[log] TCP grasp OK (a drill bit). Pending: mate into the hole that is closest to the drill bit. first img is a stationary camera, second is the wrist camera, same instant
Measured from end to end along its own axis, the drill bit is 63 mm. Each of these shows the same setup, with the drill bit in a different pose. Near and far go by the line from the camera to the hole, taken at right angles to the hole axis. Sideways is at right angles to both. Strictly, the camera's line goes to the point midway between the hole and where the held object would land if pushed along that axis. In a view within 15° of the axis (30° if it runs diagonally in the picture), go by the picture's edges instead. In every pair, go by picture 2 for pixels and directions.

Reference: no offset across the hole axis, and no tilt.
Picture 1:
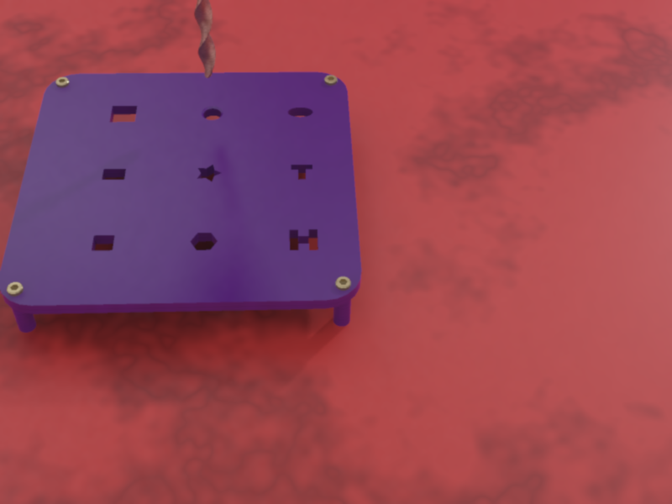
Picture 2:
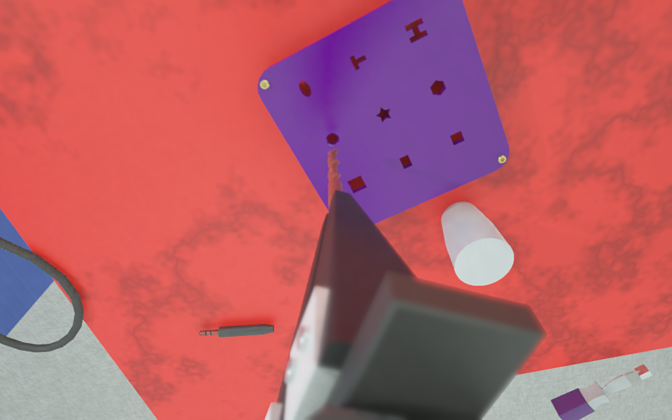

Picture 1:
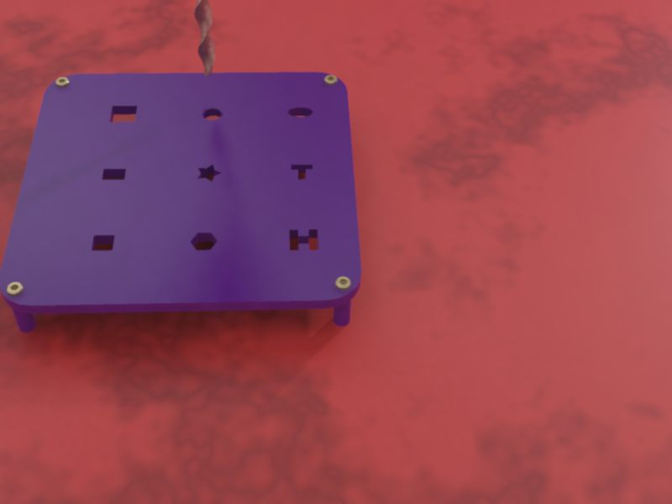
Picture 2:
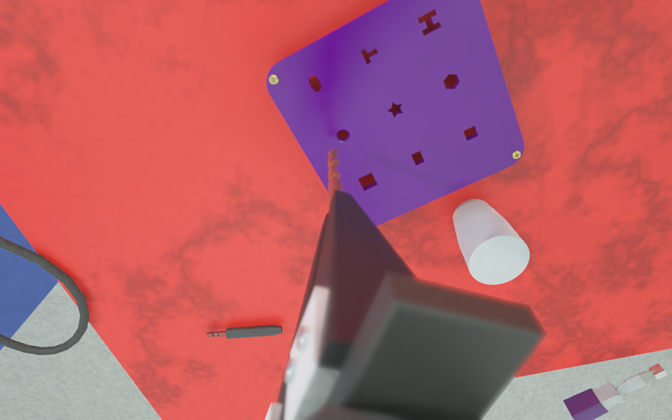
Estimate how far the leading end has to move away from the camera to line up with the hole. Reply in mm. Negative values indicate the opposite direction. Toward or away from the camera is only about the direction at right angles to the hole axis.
-3
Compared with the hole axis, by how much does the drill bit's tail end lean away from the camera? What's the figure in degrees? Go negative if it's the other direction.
0
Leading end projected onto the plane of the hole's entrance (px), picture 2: (332, 142)

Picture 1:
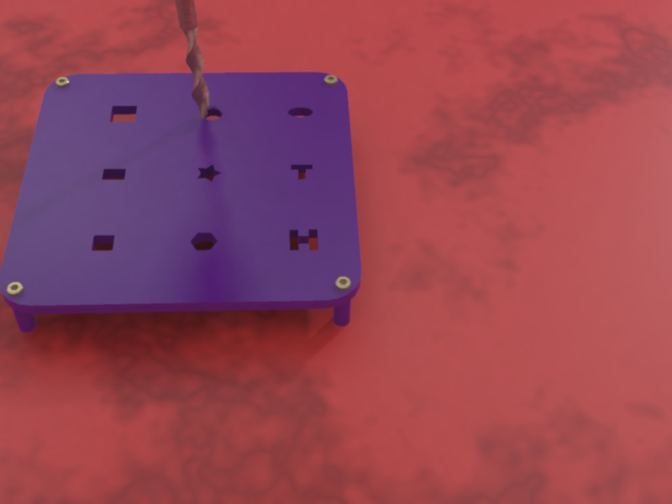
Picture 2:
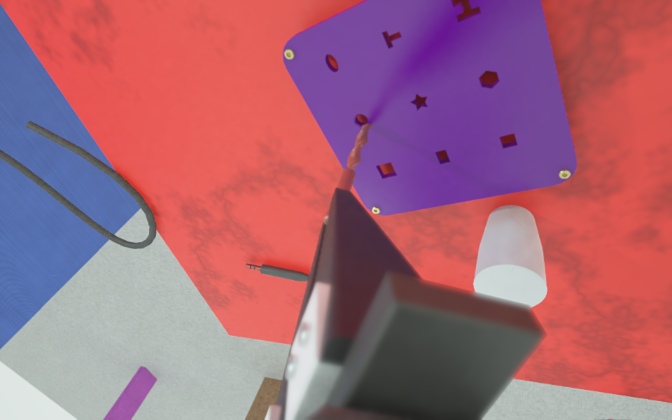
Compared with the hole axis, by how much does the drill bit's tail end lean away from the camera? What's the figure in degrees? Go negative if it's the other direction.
0
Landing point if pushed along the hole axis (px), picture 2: (368, 124)

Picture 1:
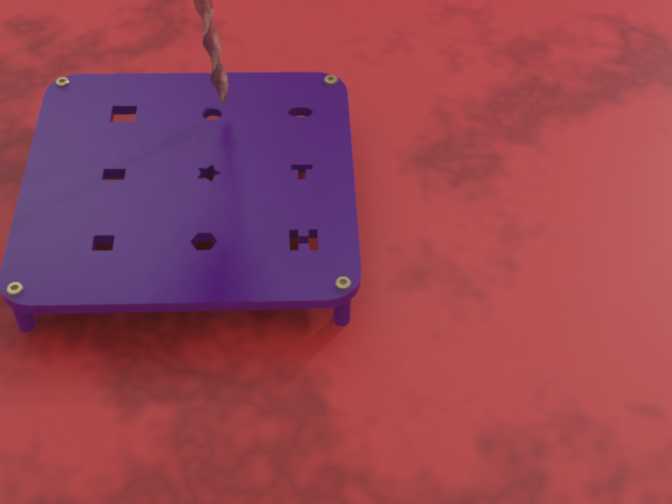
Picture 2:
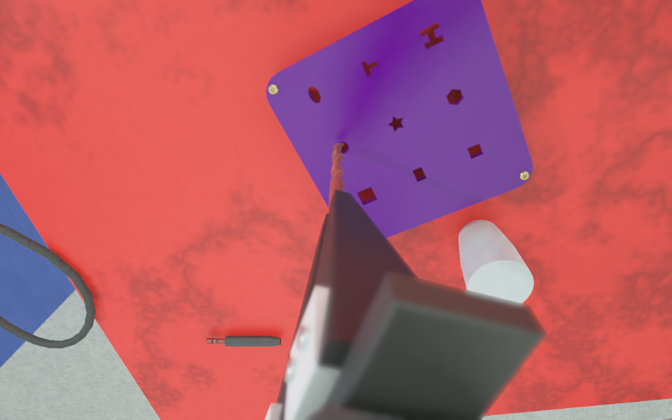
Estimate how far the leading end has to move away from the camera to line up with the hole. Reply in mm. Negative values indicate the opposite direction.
3
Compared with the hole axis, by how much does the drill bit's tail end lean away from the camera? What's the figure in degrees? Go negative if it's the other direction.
4
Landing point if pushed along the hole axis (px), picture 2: (339, 141)

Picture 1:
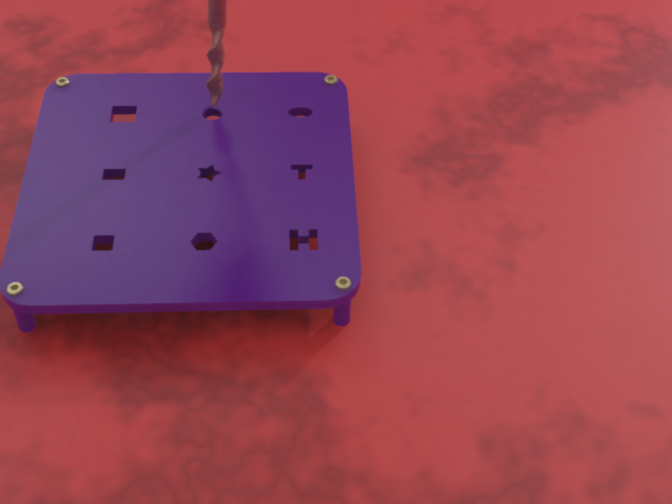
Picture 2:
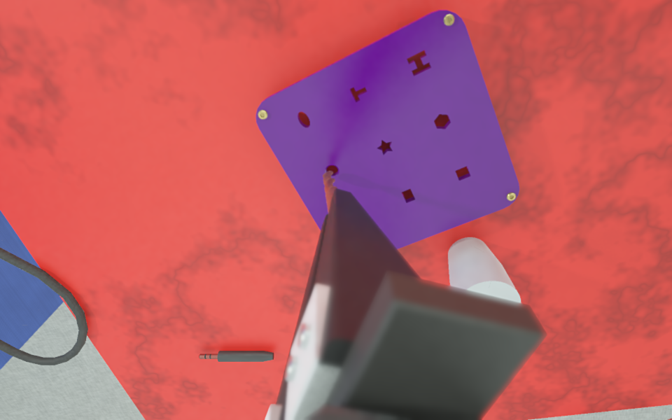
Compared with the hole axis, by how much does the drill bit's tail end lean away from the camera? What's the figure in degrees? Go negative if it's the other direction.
-11
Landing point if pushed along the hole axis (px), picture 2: (328, 171)

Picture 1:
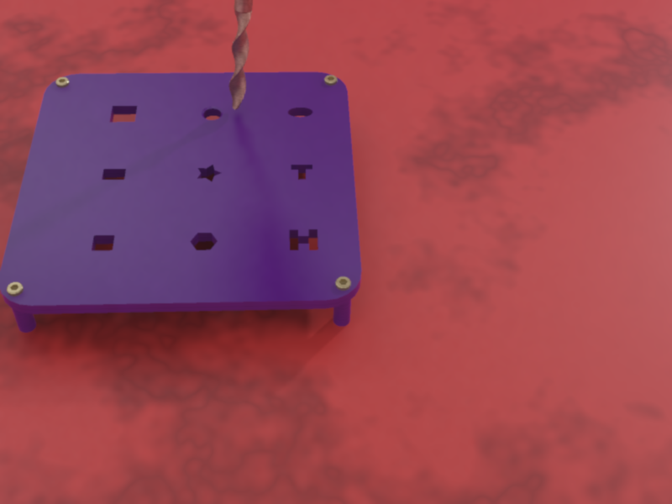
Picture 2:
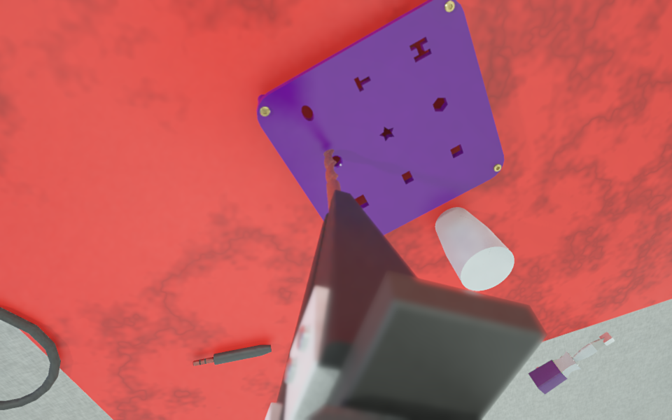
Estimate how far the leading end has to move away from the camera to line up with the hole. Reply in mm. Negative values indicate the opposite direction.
8
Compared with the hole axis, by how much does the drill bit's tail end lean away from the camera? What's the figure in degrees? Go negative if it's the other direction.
-6
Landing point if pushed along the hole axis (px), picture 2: (327, 149)
